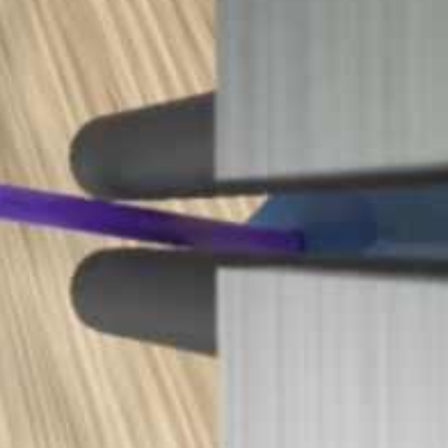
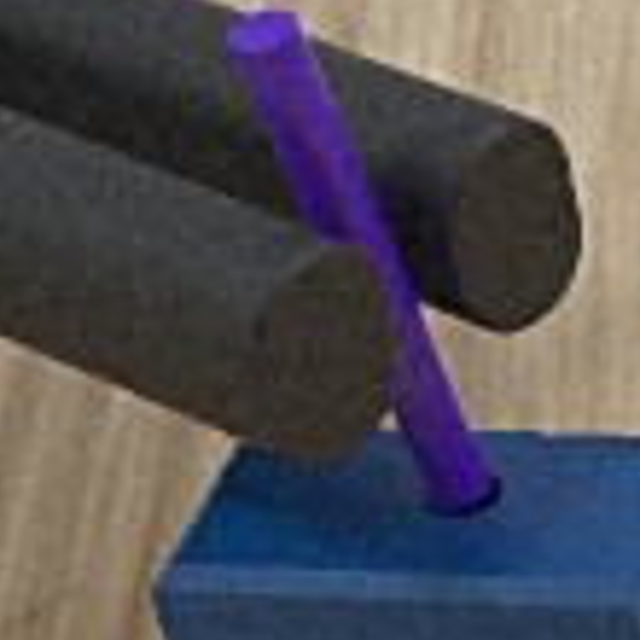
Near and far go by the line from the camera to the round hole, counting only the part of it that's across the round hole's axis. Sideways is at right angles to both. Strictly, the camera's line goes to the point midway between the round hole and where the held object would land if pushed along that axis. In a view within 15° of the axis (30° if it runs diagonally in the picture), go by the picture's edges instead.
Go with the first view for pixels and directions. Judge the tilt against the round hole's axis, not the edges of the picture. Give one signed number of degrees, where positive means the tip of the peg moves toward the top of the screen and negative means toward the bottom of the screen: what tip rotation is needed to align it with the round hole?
9
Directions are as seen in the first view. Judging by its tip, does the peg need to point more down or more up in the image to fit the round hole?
up
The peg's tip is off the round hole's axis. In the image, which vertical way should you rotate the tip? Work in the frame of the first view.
Up
